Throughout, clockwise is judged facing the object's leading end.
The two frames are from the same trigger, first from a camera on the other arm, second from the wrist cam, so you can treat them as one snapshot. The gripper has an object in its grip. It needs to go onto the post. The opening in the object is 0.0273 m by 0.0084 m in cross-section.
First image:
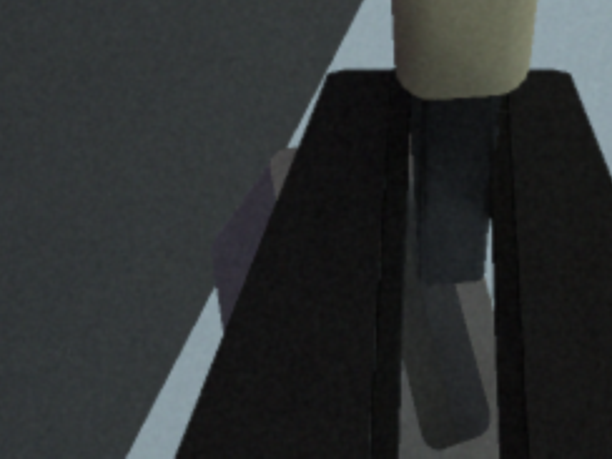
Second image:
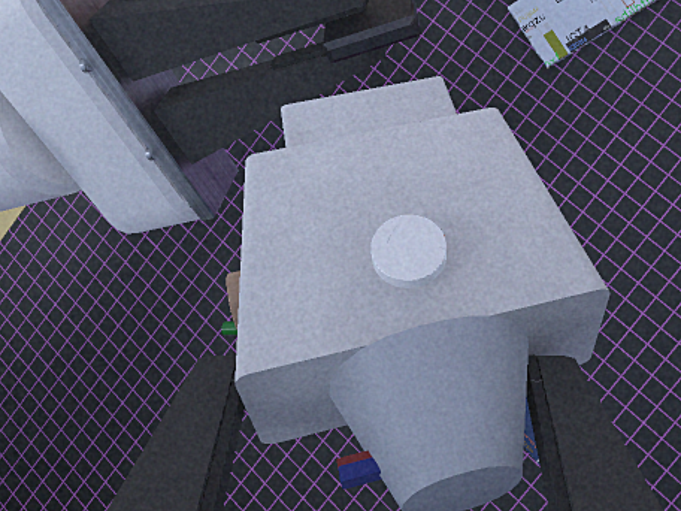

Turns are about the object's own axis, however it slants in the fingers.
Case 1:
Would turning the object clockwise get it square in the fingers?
no

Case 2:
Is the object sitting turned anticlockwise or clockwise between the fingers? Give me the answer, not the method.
clockwise

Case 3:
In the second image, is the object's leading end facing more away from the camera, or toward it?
away
